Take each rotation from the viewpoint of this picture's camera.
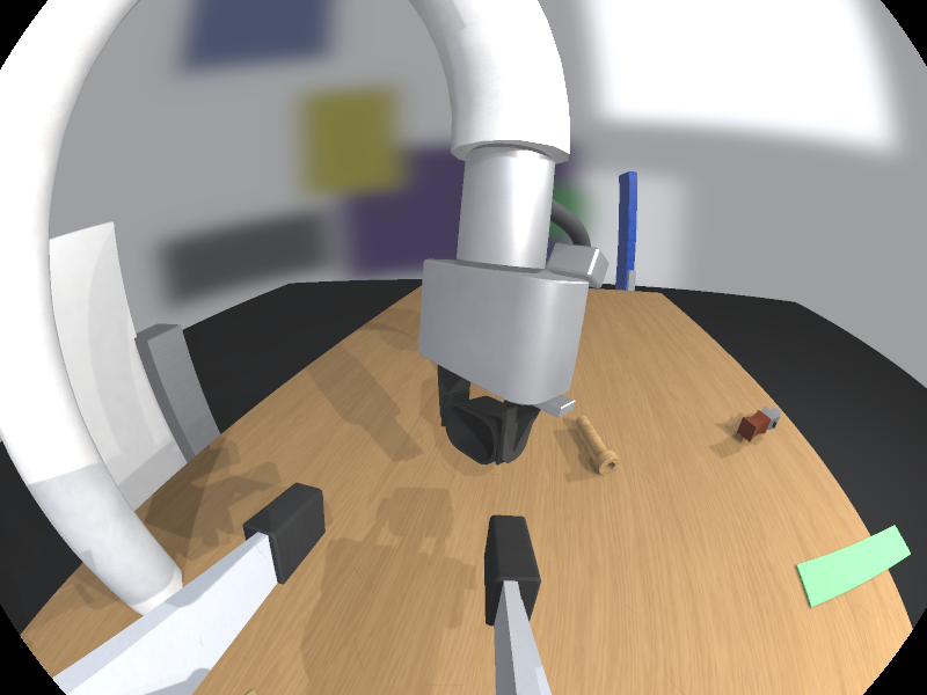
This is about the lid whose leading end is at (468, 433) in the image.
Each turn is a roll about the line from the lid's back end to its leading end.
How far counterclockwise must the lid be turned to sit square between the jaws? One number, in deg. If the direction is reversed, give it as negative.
-5
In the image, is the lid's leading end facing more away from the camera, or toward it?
toward
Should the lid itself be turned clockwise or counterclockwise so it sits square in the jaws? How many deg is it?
clockwise, 5 degrees
